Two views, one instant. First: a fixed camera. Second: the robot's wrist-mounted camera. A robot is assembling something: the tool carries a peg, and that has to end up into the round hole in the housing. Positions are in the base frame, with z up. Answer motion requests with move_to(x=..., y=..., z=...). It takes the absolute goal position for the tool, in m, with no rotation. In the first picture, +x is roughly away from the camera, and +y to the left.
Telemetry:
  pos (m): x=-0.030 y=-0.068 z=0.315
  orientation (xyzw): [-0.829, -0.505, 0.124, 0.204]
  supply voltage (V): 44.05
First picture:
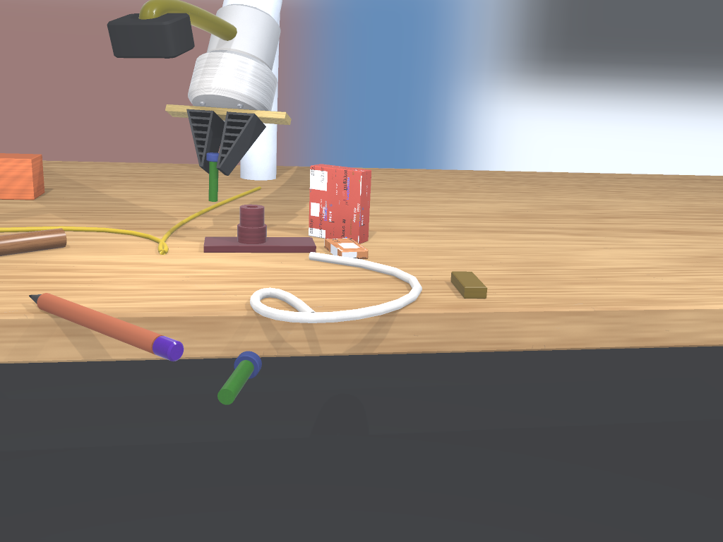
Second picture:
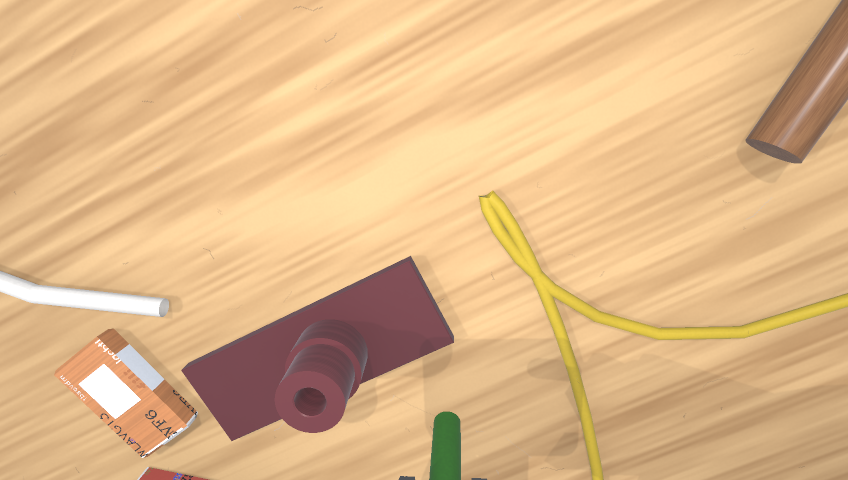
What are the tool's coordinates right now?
x=-0.030 y=-0.068 z=0.315
